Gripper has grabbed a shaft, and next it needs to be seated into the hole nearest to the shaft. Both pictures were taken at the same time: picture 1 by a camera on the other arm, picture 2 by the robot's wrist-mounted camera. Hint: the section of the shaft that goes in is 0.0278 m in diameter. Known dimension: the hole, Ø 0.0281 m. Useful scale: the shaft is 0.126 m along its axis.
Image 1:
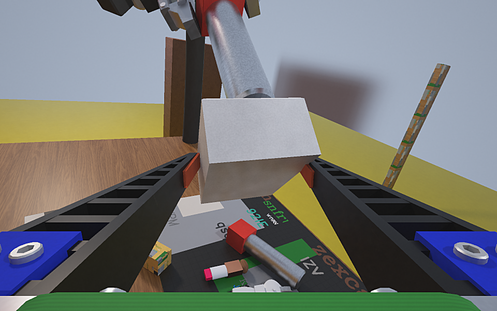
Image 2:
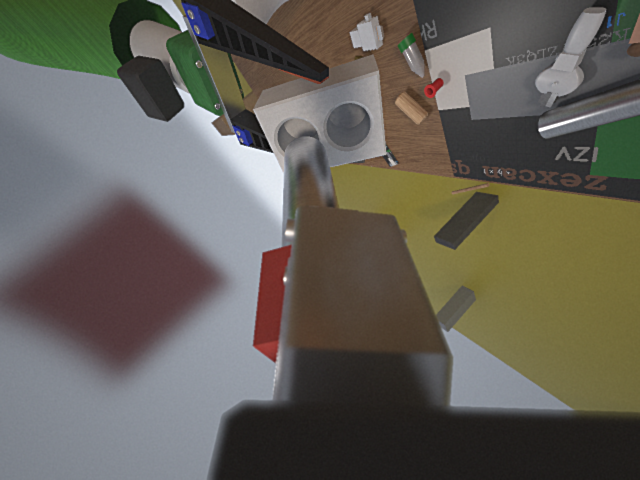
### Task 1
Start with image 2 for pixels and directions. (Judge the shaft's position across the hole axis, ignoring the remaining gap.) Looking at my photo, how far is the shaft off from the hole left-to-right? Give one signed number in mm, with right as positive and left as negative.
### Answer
+6.7 mm
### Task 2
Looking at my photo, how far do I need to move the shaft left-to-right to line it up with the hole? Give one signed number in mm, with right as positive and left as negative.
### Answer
-6.7 mm
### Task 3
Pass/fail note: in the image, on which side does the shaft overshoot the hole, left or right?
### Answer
Right
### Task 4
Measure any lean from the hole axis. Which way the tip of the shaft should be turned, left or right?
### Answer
It should be turned to the right.
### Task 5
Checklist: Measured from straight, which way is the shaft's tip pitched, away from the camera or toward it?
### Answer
The tip is pitched 6.6° away from the camera.
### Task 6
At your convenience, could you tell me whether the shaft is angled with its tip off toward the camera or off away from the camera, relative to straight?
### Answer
Away
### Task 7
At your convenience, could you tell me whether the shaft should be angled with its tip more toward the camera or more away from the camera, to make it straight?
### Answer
Toward
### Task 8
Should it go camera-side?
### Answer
Yes.
